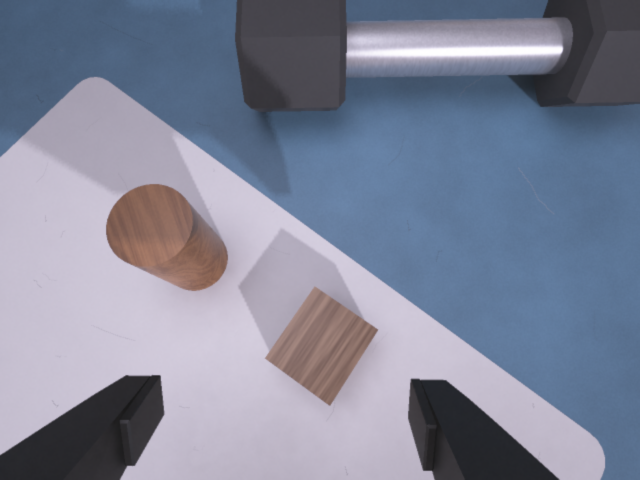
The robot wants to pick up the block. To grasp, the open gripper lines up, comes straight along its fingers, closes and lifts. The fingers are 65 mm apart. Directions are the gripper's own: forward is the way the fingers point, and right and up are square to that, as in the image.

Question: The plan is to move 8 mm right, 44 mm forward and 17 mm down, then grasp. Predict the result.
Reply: It slips out of the fingers as they lift.

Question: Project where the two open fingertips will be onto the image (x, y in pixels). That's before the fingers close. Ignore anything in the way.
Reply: (232, 362) and (404, 364)
